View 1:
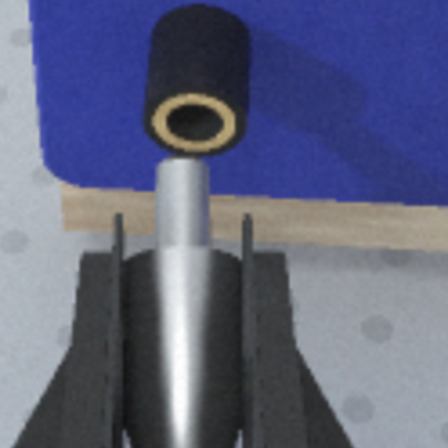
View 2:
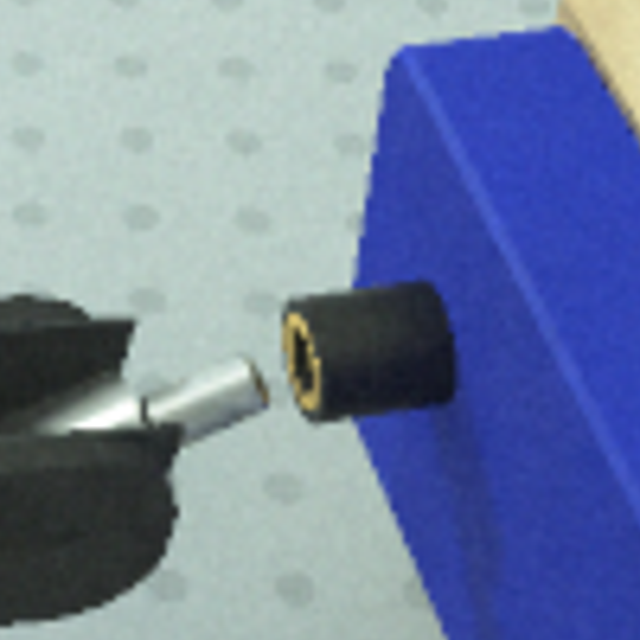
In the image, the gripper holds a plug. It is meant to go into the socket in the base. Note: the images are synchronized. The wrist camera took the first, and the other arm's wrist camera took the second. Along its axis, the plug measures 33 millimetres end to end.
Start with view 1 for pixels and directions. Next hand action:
Swing the plug's tail end 4° left and 20° to the near side, pivoting on its tip. Shift the plug 1 mm right and 3 mm to the near side. Then push it straight in.
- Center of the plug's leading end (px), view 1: (183, 161)
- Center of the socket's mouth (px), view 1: (194, 122)
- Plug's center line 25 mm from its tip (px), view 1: (183, 403)
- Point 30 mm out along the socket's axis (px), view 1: (176, 370)
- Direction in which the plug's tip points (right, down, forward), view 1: [0.00, -0.92, 0.38]
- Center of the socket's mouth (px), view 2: (301, 361)
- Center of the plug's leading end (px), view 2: (261, 377)
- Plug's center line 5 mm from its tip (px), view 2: (209, 400)
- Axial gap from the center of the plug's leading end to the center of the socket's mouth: 3 mm
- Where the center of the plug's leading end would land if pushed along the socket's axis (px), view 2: (295, 372)
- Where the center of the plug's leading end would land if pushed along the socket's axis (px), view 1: (184, 138)
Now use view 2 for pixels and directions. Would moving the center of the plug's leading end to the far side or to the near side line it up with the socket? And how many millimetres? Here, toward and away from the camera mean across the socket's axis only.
Near side, 3 mm
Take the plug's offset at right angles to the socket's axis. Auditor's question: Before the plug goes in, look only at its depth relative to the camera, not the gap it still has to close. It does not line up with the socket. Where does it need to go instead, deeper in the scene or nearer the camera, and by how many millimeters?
Nearer the camera, 3 mm
